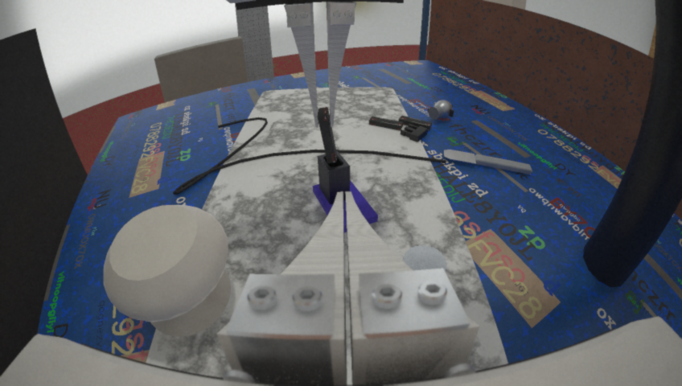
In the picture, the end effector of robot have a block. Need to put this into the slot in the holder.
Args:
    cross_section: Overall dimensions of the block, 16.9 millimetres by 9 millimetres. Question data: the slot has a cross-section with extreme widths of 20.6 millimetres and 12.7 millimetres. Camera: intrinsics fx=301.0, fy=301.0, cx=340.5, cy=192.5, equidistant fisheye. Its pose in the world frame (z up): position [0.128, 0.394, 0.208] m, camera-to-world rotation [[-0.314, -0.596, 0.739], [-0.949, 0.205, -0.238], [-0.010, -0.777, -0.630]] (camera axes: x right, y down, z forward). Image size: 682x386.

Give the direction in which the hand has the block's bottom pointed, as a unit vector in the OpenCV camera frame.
[0.15, 0.72, 0.67]
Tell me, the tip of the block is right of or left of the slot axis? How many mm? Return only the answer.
left, 1.0 mm
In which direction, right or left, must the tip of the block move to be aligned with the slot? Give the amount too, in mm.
right, 1.0 mm
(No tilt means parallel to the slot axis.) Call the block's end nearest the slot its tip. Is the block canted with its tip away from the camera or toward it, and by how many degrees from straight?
Tip away from the camera, 3.5°
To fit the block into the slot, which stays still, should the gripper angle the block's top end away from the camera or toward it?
Angle the top end 3.5 degrees away from the camera.
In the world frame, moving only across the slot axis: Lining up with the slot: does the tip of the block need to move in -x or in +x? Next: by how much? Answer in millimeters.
-x, 2.5 mm
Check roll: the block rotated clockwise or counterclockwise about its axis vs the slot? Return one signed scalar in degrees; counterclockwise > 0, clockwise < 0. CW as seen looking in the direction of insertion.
-24.9
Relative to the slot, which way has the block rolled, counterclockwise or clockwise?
clockwise
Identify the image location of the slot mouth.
(333, 160)
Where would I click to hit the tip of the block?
(332, 157)
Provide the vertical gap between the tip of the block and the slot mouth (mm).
1.5 mm
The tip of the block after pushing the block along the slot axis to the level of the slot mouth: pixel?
(332, 159)
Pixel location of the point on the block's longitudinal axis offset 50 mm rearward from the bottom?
(322, 112)
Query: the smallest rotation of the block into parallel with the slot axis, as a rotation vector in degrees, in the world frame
[9, 1, 0]
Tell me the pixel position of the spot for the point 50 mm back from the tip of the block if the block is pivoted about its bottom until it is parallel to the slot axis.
(330, 110)
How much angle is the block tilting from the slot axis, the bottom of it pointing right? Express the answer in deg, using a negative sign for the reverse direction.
8.0
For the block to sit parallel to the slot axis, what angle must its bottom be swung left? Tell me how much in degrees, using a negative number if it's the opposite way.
8.0
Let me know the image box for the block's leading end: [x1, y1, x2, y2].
[327, 152, 336, 163]
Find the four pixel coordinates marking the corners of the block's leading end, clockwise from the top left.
(328, 153), (336, 152), (336, 162), (327, 163)
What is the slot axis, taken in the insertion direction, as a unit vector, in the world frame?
[0.00, 0.00, -1.00]
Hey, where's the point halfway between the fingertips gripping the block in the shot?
(324, 125)
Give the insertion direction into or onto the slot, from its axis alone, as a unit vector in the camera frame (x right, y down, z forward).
[0.01, 0.78, 0.63]
